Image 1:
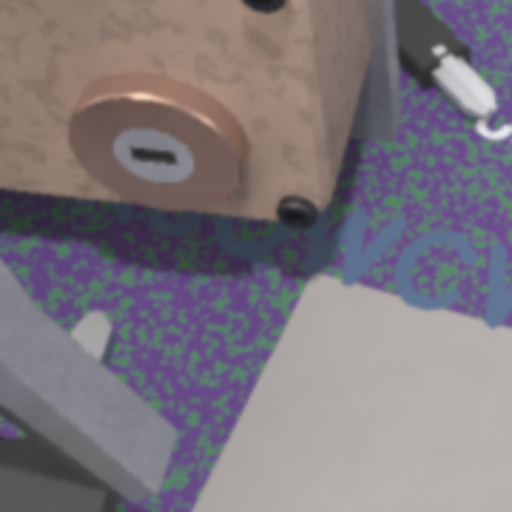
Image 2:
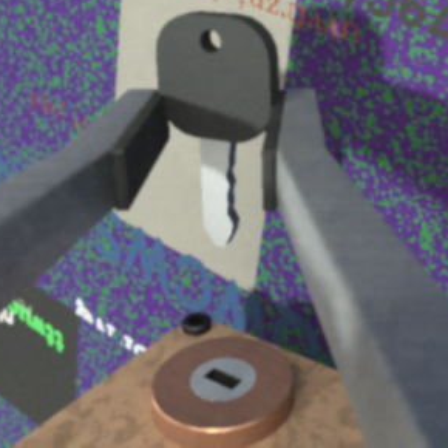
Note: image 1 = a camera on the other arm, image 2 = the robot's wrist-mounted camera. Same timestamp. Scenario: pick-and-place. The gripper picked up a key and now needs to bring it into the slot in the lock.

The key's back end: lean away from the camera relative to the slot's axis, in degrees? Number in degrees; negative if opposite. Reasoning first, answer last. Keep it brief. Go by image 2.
If it were straight, the key would be seen about 62° from end-on
It's seen about 62° from end-on
Its back end leans 62 - 62 = 0°
Answer: 0

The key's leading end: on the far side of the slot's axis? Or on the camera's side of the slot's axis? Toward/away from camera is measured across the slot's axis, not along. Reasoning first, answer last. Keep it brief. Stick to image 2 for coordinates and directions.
Image 2: tip at (223, 242), slot at (223, 378)
Image 1: tip at (100, 316), slot at (153, 156)
Let g be the gap along the axis, d the offset away from image 2's camera, and s the offset to the right in image 2
s ≈ 1.2 mm
In image 2 it looks 23.1 mm out along the axis: 0.79 g + 0.61 d = 23.1
In image 1 it looks 0.7 mm across the axis (right is positive): 0.89 d - 0.46 s = 0.7
Solving: g = 28.2 mm, d = 1.4 mm
Answer: far side

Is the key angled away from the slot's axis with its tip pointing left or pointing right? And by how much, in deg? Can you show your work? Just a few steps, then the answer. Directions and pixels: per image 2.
Tip at (223, 242)
30 mm back along its center line: (217, 85)
If it were straight, that would be at (217, 85)
The difference has a component of 0.1 px right
At about 5.85 px/mm, that's 0.1 / 5.85 = 0.0 mm
Its back end leans asin(0.0 / 30) = 0° that way
Answer: 0 degrees

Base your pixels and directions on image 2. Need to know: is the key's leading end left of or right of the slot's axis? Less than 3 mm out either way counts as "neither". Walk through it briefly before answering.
Tip at (223, 242), slot at (223, 378)
Gap along the axis ≈ 28.0 mm
Pushed straight in, it lands at (229, 373)
Its miss has a component of 6.3 px right
Scale that way ≈ 5.26 px/mm
Offset = 6.3 / 5.26 = 1.2 mm
Answer: neither

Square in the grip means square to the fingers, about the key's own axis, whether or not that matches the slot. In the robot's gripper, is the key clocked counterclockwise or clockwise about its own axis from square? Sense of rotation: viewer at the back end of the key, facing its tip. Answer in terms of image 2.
clockwise
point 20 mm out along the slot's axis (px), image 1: (114, 262)
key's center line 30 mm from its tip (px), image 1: (30, 509)
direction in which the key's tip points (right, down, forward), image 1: [0.17, -0.74, 0.65]
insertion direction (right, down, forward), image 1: [0.17, -0.73, 0.66]
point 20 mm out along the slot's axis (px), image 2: (219, 286)
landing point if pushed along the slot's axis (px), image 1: (156, 164)

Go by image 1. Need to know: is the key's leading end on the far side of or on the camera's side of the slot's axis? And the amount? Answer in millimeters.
far side, 1.7 mm

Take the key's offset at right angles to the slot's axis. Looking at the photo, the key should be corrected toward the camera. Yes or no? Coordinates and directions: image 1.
Yes
